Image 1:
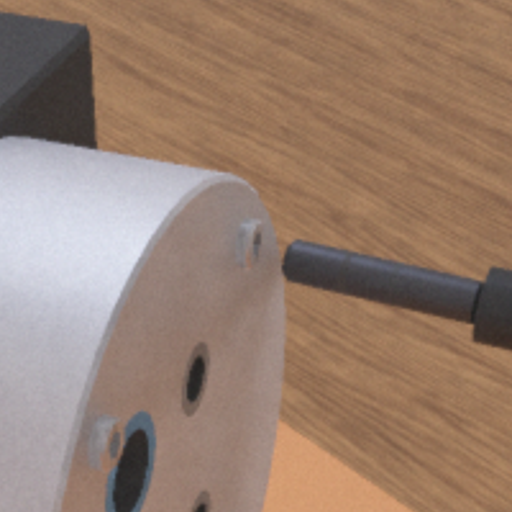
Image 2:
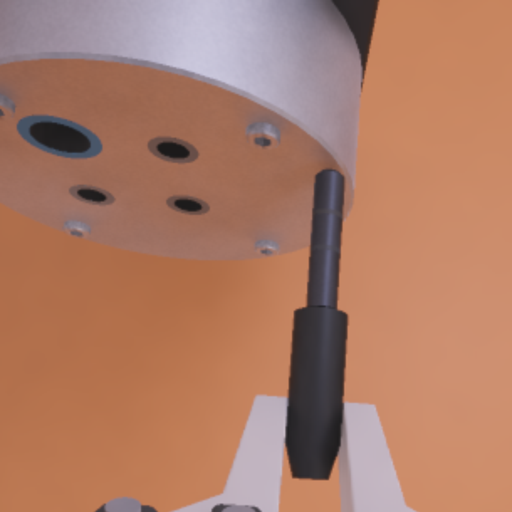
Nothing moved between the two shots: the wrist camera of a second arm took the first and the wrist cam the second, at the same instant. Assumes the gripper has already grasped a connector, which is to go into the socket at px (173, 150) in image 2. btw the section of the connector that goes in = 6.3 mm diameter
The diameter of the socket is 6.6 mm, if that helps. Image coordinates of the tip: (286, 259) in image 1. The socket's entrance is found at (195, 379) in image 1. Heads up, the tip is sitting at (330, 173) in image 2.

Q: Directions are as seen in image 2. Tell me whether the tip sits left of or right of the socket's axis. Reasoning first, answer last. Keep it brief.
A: Tip at (330, 173), socket at (173, 150)
Gap along the axis ≈ 1.9 mm
Pushed straight in, it lands at (330, 165)
Its miss has a component of 158.7 px right
Scale that way ≈ 4.93 px/mm
Offset = 158.7 / 4.93 = 32.2 mm
Answer: Right
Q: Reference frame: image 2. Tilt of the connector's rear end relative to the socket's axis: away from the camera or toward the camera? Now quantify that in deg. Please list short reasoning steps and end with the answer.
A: Tip at (330, 173)
50 mm back along its center line: (314, 412)
If it were straight, that would be at (313, 410)
The difference has a component of 2.3 px away from the camera
At about 1.03 px/mm, that's 2.3 / 1.03 = 2.2 mm
Its rear end leans asin(2.2 / 50) = 3° that way, so its tip points toward the camera
Answer: Away, 3°
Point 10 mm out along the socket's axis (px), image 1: (264, 394)
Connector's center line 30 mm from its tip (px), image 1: (482, 304)
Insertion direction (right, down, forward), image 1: [-0.93, -0.24, 0.26]
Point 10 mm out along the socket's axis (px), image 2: (168, 195)
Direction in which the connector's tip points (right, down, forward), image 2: [0.06, -0.99, 0.14]
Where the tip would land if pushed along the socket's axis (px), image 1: (274, 256)
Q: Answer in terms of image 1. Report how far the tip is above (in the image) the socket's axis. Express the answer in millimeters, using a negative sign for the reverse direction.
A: 18.9
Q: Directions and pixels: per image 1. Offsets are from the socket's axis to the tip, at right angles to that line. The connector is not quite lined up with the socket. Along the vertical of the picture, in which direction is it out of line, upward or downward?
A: Upward
